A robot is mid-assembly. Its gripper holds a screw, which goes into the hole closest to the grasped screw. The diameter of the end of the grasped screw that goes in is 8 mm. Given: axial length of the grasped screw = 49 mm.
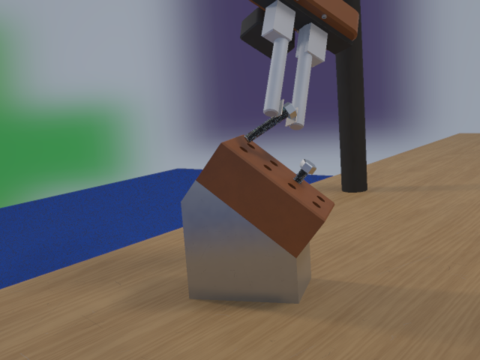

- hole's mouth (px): (243, 149)
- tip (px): (246, 139)
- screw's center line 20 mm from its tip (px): (265, 126)
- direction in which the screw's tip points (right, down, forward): [-0.82, 0.56, -0.11]
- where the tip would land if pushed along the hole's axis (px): (242, 146)
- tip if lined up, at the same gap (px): (248, 143)
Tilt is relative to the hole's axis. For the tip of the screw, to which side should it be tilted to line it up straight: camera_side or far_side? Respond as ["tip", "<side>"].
["tip", "far_side"]
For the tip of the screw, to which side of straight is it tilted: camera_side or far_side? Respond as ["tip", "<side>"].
["tip", "camera_side"]
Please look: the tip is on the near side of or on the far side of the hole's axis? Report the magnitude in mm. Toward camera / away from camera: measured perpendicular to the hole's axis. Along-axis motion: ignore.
Hard to tell from this view: somewhere between 1.0 mm to the near side and 13.0 mm to the far side. I'd look again from closer, or from another side.
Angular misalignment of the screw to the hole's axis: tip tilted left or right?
left
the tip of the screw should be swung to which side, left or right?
right
